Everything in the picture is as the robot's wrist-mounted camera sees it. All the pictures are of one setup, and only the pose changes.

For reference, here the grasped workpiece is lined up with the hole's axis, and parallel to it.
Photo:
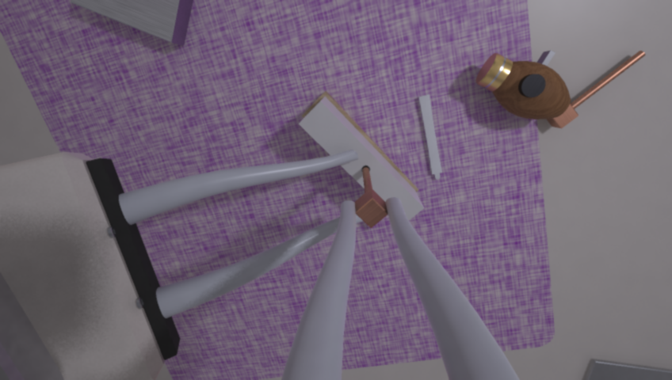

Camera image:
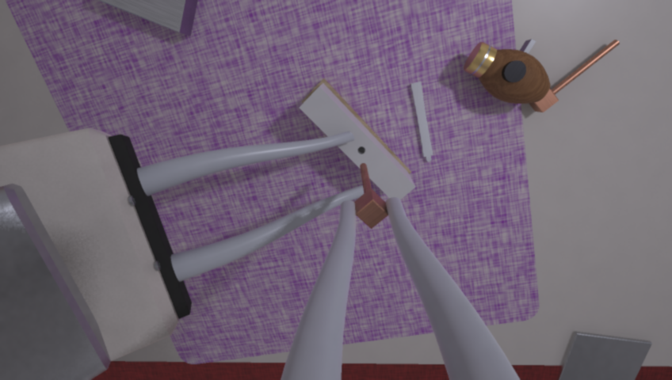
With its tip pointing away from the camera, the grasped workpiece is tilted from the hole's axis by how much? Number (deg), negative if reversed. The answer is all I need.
-3

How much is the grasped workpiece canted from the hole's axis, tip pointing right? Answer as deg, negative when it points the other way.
-1

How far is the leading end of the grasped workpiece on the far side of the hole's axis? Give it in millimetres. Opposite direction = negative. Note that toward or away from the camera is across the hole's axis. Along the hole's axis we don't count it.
4.2
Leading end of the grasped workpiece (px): (363, 166)
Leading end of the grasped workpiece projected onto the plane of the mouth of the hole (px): (362, 156)
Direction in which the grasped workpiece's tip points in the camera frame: [0.00, -0.41, 0.91]

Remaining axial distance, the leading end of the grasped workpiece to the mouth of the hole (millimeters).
Hard to tell at this size: roughly 19 to 41 mm. A closer look would help.

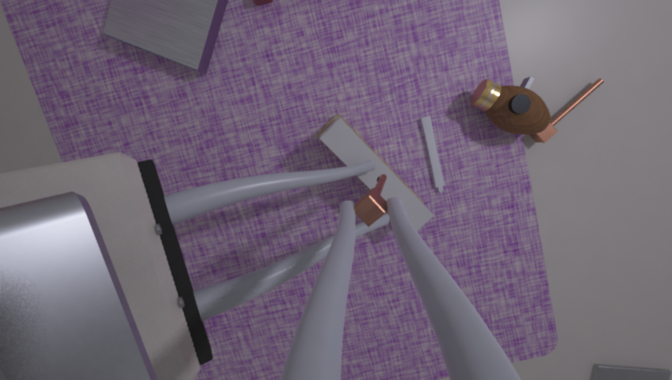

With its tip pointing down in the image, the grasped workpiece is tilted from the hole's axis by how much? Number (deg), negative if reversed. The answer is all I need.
-4

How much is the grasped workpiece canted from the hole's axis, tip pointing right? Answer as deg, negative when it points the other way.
16

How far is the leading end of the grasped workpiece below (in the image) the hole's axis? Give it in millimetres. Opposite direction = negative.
-5.5
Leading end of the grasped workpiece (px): (383, 177)
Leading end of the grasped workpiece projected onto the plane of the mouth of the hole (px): (378, 172)
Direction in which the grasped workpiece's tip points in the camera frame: [0.23, -0.27, 0.93]

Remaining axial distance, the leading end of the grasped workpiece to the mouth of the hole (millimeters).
Hard to tell at this size: roughly 16 to 38 mm. A closer look would help.

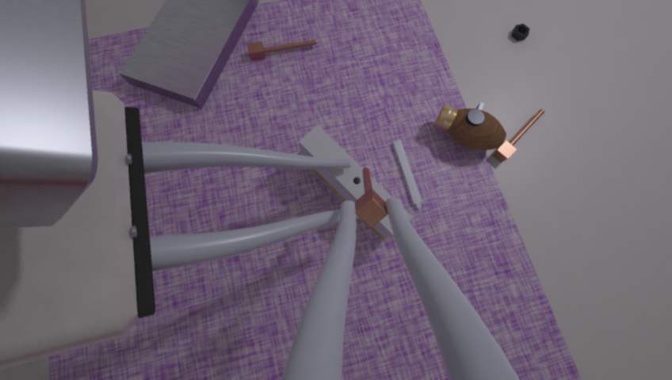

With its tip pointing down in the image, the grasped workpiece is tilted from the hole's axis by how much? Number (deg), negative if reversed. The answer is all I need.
-32

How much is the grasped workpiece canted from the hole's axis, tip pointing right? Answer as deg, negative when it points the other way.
6

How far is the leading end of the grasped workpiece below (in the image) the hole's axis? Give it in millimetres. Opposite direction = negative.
-0.5
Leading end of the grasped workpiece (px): (365, 170)
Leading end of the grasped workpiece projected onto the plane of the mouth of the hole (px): (359, 180)
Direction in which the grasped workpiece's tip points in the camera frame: [0.03, -0.35, 0.94]

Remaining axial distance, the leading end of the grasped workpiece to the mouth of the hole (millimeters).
Hard to tell from nearly end-on: roughly 24 to 47 mm. A side view would settle it.

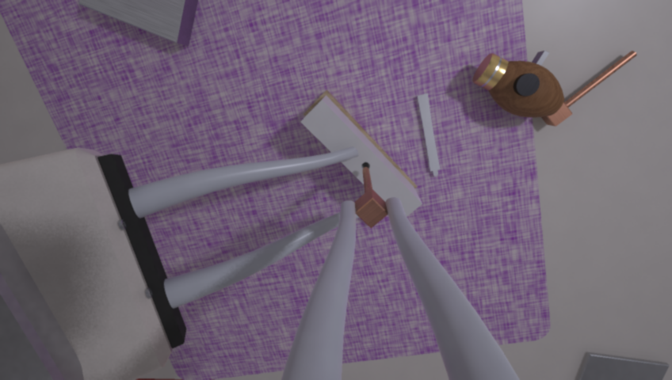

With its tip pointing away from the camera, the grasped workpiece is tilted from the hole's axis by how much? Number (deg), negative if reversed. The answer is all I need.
0

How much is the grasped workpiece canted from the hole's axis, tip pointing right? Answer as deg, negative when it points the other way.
0

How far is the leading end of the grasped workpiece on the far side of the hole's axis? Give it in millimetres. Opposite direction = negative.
0.0
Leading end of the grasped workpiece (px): (365, 170)
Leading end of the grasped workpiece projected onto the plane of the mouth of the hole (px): (365, 166)
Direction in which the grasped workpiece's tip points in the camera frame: [0.03, -0.36, 0.93]
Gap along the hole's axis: 8.5 mm

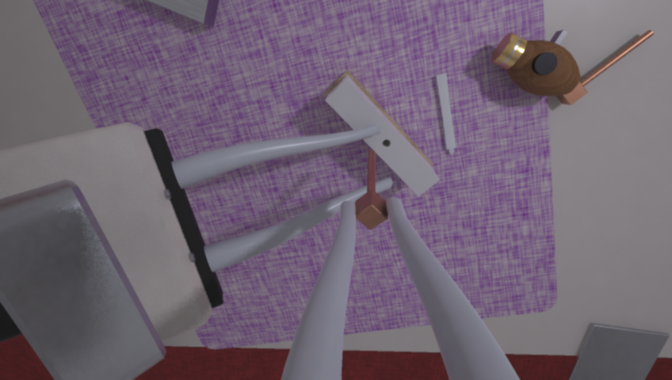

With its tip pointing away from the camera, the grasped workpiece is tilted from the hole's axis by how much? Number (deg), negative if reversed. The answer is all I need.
-10

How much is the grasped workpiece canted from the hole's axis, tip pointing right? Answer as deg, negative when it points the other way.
5

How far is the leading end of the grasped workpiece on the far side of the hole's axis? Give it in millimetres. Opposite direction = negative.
-4.0
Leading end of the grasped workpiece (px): (371, 153)
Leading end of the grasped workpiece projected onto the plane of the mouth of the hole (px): (369, 141)
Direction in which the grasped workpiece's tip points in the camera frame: [0.09, -0.56, 0.82]
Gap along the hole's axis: 24.8 mm

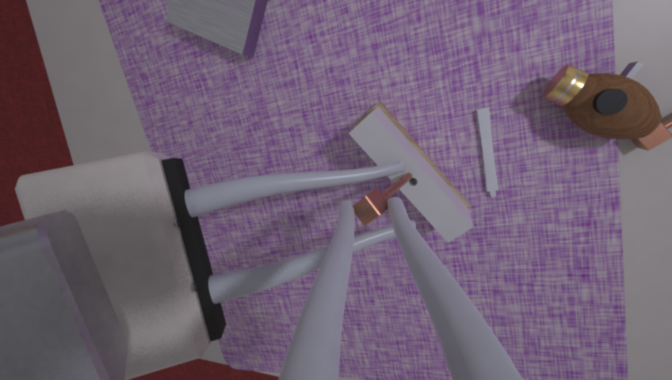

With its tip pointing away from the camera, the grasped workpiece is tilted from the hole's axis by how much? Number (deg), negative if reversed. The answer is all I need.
0

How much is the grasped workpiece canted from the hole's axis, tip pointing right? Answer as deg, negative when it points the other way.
16

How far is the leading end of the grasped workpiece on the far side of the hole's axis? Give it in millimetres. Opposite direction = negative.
-5.1
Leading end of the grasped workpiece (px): (409, 175)
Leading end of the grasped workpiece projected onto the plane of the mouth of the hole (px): (409, 173)
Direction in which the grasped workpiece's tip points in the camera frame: [0.50, -0.28, 0.82]
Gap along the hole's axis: 4.2 mm

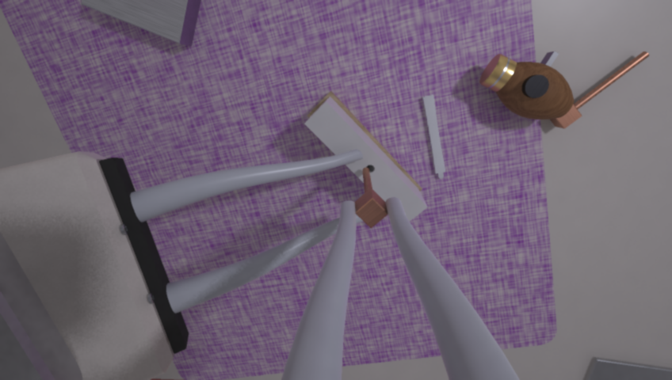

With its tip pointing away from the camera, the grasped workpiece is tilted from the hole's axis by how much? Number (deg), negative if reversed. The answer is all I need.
0

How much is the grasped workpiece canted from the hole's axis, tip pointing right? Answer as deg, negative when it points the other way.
-1

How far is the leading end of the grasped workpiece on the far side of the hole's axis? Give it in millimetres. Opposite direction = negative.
-0.9
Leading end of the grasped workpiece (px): (365, 170)
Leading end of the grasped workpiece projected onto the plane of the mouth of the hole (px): (365, 168)
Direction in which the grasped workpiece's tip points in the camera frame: [0.03, -0.35, 0.94]
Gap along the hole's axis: 5.1 mm
